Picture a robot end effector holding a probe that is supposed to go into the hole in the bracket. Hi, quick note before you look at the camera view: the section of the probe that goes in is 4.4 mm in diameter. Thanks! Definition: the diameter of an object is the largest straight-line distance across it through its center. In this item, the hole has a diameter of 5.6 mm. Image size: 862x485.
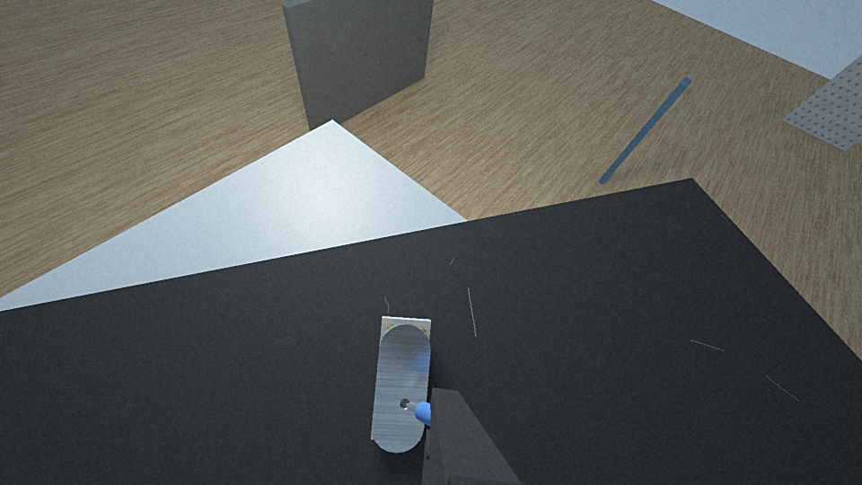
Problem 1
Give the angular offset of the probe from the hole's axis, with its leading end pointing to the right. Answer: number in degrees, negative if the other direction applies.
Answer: -23

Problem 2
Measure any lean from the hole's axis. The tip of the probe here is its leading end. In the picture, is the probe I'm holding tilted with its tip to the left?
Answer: Yes

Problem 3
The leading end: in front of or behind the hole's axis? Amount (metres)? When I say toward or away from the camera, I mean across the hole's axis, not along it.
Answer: 0.0023 m in front

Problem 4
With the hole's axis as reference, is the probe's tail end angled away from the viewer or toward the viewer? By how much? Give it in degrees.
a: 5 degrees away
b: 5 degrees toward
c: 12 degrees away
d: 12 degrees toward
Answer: d

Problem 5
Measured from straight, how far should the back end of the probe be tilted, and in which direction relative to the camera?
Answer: 12°, away from the camera
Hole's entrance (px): [404, 404]
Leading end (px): [406, 404]
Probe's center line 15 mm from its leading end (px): [417, 409]
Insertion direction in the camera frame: [-0.10, 0.04, 0.99]
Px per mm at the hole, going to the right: 1.7
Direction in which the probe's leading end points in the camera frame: [-0.47, 0.25, 0.85]
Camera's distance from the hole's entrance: 21.7 cm
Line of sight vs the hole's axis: 24 degrees
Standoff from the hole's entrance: 0.0058 m
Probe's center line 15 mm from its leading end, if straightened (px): [406, 417]
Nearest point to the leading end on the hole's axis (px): [405, 408]
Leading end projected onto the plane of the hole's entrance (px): [405, 399]
